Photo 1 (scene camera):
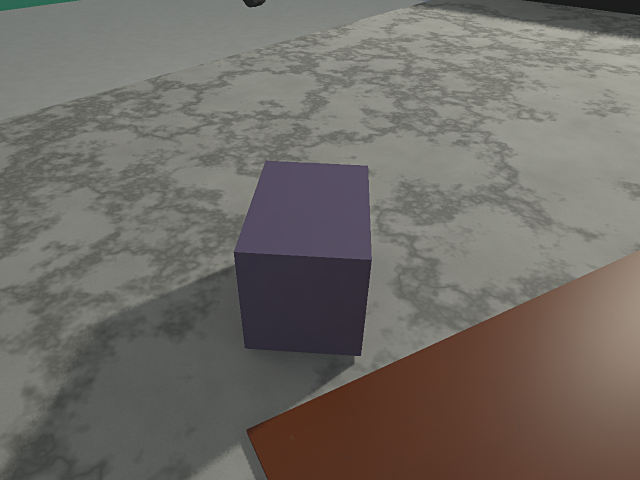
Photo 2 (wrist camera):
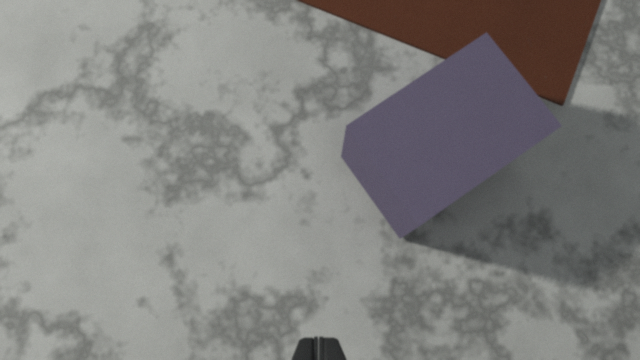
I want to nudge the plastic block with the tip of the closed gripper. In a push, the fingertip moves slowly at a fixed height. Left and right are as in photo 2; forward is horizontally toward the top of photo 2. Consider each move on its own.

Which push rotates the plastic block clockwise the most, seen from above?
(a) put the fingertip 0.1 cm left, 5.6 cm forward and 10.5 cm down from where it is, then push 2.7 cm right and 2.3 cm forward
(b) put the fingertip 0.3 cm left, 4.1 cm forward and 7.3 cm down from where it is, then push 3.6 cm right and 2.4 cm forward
(a)

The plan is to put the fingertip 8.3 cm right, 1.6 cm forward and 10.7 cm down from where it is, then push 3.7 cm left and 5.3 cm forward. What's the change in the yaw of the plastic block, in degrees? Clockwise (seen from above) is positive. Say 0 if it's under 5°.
25

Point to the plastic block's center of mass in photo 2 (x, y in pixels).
(440, 142)
